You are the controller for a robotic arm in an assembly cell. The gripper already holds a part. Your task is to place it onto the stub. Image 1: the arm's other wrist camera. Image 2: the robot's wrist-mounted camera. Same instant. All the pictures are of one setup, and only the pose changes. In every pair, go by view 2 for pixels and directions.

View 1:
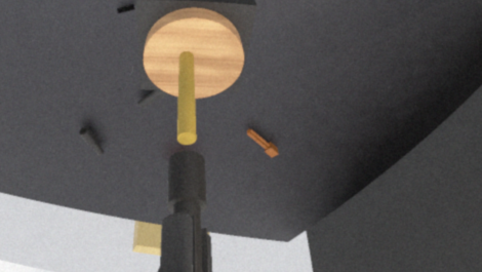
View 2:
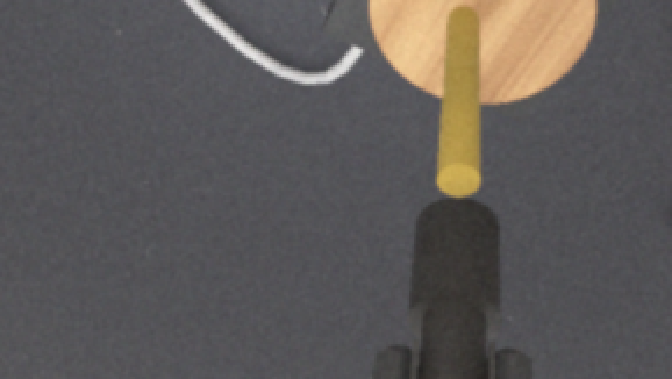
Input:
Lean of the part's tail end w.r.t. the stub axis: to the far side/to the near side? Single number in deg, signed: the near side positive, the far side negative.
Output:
0
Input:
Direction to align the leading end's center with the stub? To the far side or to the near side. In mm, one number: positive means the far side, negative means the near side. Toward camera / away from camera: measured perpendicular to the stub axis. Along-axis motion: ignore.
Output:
0.0

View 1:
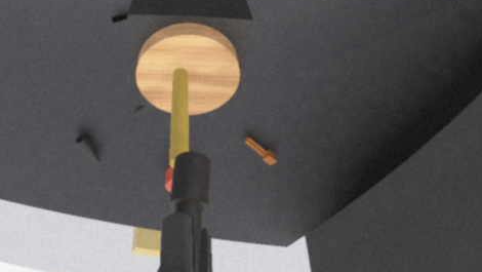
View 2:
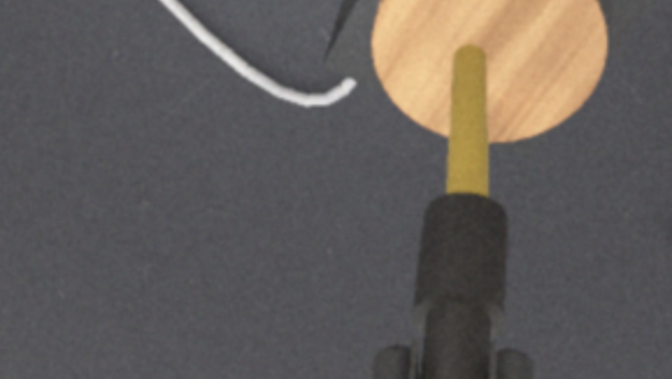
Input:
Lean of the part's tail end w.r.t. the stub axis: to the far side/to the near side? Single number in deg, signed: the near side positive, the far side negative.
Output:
-4
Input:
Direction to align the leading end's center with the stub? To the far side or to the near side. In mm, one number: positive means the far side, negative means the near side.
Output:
6.2
